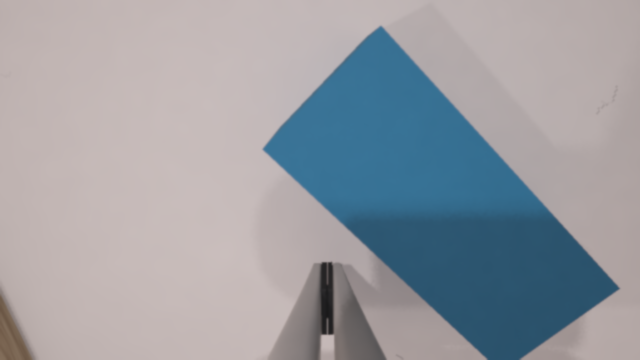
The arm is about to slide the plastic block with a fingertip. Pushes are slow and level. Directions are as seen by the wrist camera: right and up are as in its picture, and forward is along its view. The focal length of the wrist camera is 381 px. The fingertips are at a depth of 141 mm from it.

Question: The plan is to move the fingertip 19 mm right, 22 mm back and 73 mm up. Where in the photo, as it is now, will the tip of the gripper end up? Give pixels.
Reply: (390, 66)

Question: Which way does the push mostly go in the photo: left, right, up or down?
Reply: up

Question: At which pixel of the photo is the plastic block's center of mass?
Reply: (431, 199)

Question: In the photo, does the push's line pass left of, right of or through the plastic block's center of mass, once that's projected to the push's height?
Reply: Left of it

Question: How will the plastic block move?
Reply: It slides, and turns clockwise by about 45° (seen from above).

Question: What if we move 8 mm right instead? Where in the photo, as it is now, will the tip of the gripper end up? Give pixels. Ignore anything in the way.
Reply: (347, 282)

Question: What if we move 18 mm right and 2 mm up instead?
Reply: (375, 276)
